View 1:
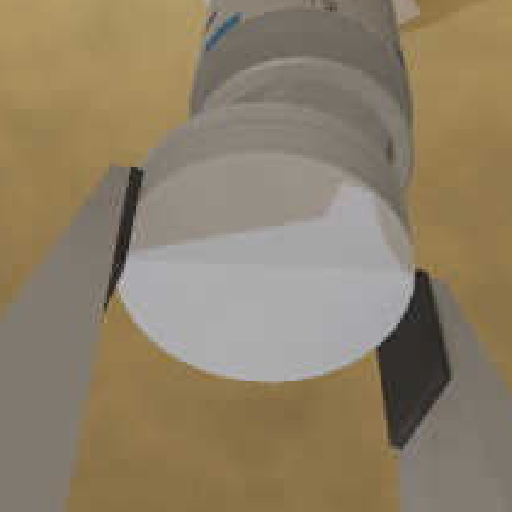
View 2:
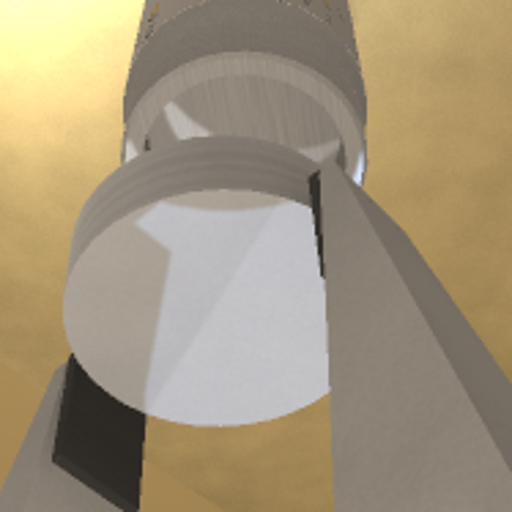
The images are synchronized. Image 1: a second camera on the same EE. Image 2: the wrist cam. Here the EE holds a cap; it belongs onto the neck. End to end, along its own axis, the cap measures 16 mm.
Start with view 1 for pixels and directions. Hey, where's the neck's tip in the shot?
(300, 161)
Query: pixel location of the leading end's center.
(266, 219)
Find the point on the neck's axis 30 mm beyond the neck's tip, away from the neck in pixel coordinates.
(300, 247)
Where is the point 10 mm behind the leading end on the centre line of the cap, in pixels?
(265, 254)
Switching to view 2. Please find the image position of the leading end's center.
(219, 260)
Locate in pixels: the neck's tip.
(244, 165)
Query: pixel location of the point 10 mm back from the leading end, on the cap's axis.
(220, 297)
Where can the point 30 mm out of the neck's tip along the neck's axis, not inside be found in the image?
(242, 259)
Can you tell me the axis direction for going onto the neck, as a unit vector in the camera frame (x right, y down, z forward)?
[0.03, -0.48, 0.88]
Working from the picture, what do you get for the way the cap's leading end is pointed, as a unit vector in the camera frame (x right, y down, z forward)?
[-0.03, -0.50, 0.86]
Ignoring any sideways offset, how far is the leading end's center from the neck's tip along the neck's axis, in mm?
23.8 mm
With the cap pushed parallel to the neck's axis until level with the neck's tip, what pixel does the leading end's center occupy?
(222, 186)
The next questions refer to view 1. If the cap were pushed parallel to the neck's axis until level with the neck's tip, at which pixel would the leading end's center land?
(270, 153)
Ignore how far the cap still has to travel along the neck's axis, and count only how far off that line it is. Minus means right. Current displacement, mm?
6.3 mm
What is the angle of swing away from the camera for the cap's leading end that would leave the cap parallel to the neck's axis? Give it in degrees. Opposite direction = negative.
4
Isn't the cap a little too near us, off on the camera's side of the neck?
Yes
